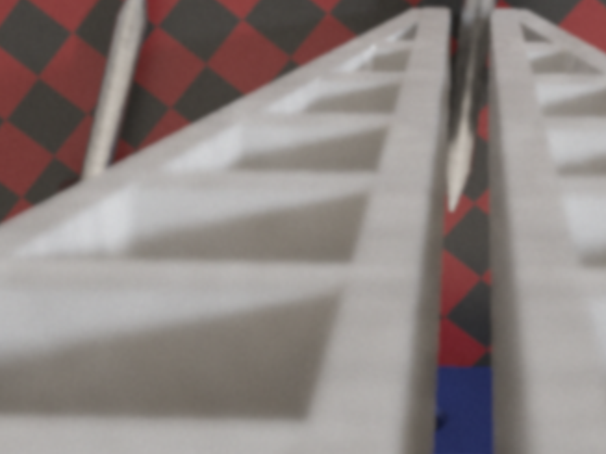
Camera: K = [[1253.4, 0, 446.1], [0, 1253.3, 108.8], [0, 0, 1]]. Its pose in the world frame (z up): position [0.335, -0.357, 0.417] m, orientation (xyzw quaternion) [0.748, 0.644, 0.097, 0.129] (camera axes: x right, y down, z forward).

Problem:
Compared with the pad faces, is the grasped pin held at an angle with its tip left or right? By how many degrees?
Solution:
Left, 7°

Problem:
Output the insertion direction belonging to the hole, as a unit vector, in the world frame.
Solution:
[0.99, -0.16, 0.00]

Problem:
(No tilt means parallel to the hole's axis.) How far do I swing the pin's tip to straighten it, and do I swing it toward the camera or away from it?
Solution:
4°, away from the camera

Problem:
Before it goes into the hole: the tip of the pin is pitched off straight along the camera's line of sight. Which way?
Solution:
Toward the lens

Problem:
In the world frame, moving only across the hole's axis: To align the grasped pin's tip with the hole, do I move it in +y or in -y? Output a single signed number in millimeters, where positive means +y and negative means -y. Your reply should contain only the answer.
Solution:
-3.6

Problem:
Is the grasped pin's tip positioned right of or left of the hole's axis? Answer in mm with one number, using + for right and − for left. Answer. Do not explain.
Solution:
+3.7

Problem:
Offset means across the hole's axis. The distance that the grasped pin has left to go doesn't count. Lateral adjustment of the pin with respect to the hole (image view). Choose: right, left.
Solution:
Left

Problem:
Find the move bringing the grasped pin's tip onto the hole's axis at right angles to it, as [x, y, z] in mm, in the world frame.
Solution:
[-0.6, -3.6, 2.9]

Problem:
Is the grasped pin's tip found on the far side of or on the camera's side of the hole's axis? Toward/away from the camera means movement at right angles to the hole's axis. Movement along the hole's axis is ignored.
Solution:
Far side

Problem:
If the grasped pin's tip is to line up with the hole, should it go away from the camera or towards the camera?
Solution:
Towards

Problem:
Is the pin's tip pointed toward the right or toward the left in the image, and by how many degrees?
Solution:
Toward the left, 7°

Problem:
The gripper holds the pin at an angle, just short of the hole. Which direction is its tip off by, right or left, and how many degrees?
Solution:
Left, 7 degrees
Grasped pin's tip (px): (451, 210)
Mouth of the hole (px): (421, 418)
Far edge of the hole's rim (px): (422, 406)
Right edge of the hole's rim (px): (443, 418)
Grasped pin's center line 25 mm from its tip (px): (476, 20)
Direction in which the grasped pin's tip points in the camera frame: [-0.13, 0.96, 0.25]
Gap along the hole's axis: 29.1 mm
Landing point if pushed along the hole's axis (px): (449, 407)
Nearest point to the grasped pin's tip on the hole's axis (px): (422, 218)
